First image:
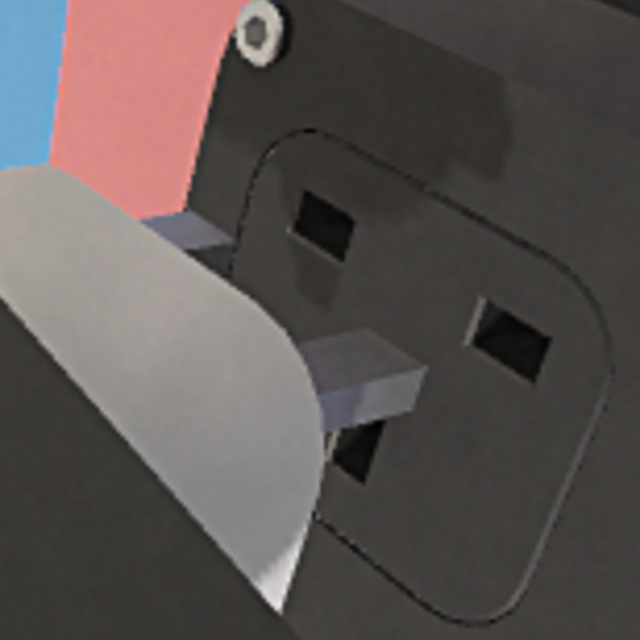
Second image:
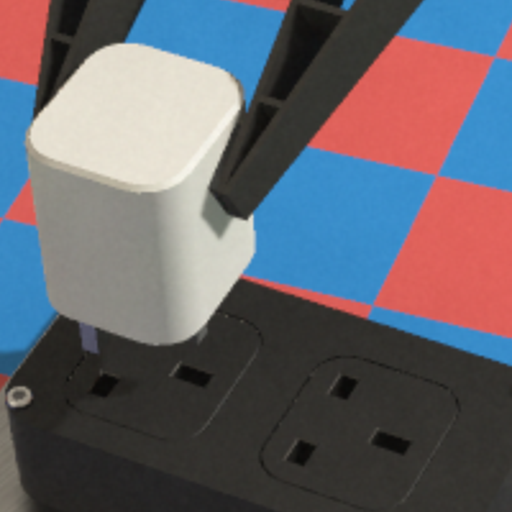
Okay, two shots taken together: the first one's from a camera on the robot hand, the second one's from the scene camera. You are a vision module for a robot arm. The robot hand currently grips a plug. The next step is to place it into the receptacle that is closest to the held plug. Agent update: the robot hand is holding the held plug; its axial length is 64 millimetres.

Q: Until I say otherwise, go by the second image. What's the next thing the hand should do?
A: It's lined up and straight, so push it straight in.

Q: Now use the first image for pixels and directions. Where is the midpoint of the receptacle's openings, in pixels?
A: (377, 371)

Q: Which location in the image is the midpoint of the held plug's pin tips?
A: (269, 395)

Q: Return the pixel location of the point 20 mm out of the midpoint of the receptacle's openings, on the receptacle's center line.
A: (211, 411)

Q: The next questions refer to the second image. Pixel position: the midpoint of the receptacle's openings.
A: (163, 364)

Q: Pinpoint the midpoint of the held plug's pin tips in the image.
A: (158, 324)

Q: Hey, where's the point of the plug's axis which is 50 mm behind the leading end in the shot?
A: (140, 160)

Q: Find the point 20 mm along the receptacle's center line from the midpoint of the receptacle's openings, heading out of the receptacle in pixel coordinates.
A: (156, 304)

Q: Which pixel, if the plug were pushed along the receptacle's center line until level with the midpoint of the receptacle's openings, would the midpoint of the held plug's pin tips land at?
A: (162, 364)

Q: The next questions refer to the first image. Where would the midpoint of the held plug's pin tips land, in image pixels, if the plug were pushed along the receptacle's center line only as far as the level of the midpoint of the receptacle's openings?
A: (377, 369)
